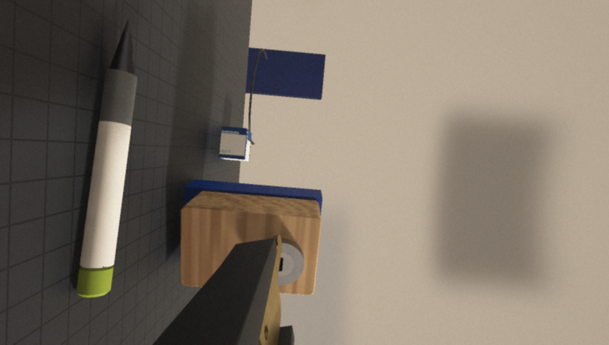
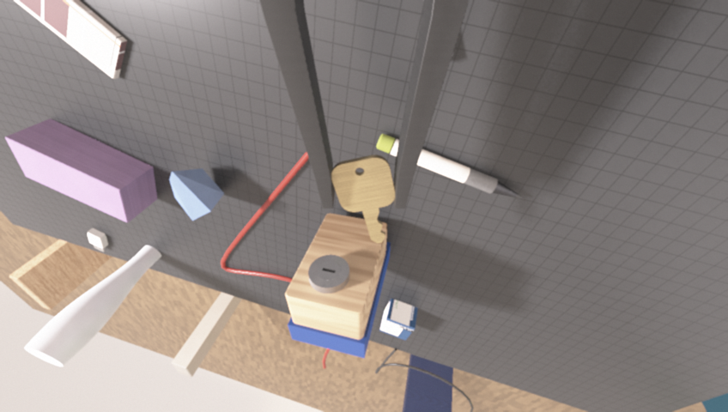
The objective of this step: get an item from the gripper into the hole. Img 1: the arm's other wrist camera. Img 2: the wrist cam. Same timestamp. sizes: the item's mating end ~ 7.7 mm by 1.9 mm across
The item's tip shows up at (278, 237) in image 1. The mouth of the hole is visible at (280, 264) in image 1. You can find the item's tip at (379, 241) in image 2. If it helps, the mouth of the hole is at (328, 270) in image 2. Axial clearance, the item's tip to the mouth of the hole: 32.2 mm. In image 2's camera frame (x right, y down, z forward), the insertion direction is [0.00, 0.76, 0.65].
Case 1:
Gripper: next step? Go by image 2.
Tilt the item's rear end 13° to the right and 5° toward the viewer, pivoting on its tip. Turn it 14° clockwise, as seen from its rear end. Shift the item 28 mm to the left and 8 mm away from the viewer. Then guide it straight in.
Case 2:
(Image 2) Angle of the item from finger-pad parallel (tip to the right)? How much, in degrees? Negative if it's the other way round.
13
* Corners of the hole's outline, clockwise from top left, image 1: (279, 257), (283, 257), (282, 271), (278, 271)
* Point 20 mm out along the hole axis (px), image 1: (277, 286)
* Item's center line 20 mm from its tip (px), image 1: (271, 273)
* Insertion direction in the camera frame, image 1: [0.00, -0.21, 0.98]
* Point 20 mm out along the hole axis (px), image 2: (326, 247)
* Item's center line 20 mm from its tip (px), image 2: (371, 210)
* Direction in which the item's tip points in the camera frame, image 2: [0.23, 0.79, 0.57]
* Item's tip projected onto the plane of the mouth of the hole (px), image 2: (377, 279)
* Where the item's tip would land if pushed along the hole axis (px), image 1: (283, 210)
